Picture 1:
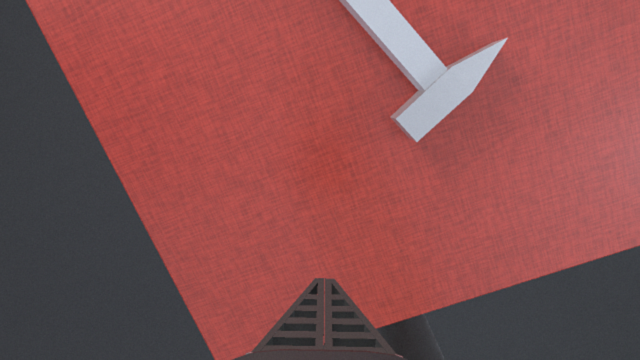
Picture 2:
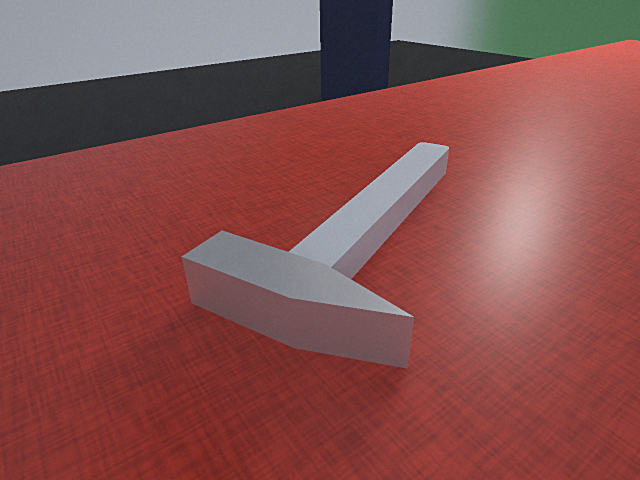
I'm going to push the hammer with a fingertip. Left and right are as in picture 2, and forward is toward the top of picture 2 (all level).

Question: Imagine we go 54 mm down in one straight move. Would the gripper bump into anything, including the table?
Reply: No.
